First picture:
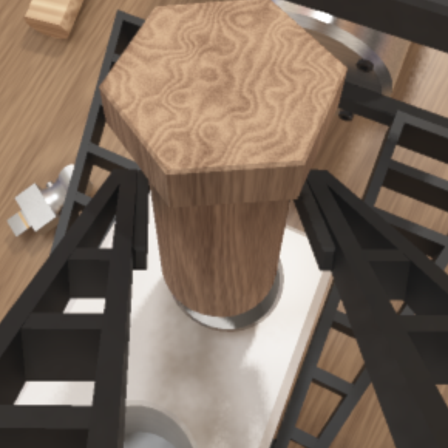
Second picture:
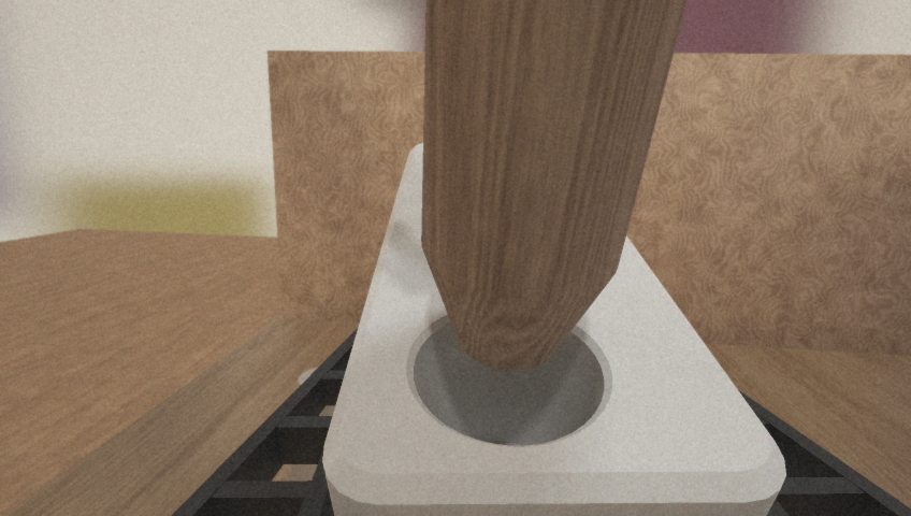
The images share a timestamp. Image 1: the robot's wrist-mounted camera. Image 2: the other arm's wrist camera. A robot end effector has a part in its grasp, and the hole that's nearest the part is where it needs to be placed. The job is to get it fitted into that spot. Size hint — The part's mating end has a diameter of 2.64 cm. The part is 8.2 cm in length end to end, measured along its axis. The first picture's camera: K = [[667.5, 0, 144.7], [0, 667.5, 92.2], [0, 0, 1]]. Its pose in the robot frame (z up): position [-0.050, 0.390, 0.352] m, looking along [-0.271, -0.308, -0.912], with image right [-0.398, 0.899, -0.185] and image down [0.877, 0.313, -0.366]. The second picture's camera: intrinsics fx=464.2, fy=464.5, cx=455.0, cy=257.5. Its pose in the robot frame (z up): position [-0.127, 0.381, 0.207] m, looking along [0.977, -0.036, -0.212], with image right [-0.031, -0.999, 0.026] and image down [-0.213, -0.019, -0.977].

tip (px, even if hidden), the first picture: (217, 286)
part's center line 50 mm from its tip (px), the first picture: (219, 184)
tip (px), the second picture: (505, 335)
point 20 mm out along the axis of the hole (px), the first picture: (231, 239)
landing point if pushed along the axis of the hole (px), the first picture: (217, 288)

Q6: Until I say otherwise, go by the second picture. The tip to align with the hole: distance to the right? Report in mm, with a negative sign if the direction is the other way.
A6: 0.4

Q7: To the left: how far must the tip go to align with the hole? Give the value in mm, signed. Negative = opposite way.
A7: -0.4
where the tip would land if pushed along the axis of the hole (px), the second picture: (505, 341)

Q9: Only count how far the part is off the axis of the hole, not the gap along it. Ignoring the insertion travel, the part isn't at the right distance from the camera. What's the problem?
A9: It's too far from the camera.
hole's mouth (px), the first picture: (225, 272)
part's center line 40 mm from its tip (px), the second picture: (544, 50)
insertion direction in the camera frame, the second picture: [0.01, 0.87, 0.49]
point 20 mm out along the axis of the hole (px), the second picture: (515, 239)

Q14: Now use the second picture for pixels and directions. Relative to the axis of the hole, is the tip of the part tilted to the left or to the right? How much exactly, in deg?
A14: left, 3.4°

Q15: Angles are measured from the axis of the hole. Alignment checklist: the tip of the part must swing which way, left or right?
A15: right
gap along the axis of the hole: 1.2 mm
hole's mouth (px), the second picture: (507, 361)
